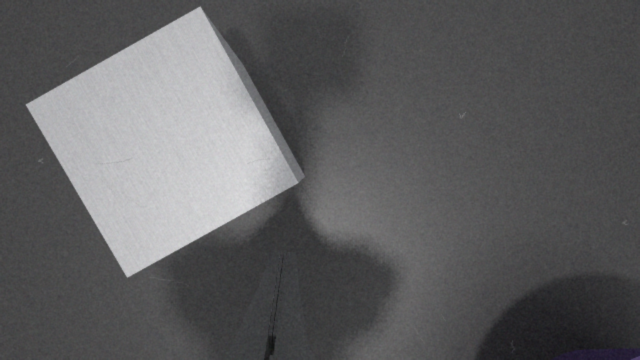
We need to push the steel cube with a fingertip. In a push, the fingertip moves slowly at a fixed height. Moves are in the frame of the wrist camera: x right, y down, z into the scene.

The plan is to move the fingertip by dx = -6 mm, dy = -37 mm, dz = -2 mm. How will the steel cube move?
It slides, and turns counterclockwise by about 20° (seen from above).

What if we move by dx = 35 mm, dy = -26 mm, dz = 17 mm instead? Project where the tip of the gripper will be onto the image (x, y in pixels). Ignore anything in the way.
[378, 183]

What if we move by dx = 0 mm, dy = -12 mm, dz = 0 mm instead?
[284, 226]

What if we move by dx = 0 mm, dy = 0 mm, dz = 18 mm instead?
[289, 249]

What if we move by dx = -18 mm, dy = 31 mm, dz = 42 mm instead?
[253, 305]

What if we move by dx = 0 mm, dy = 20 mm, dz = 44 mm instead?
[294, 280]
